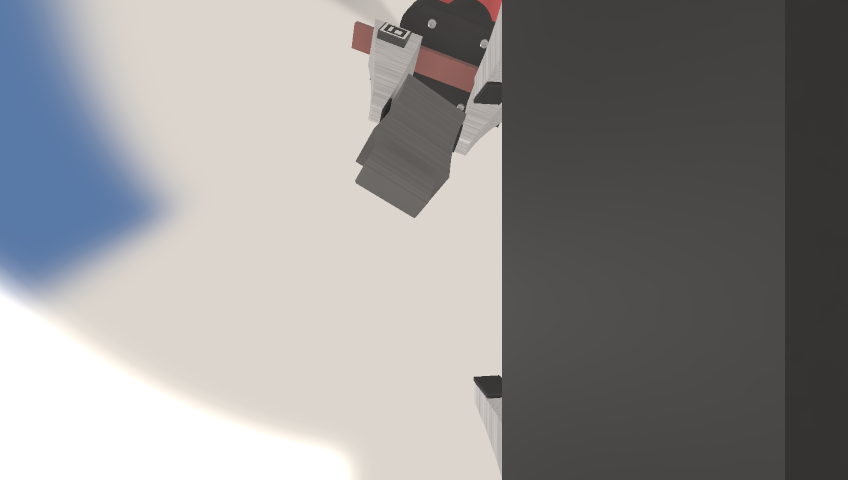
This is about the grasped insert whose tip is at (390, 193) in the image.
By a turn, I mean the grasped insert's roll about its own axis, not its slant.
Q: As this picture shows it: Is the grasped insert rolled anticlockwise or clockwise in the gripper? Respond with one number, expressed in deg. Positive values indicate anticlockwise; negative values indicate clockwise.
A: -15
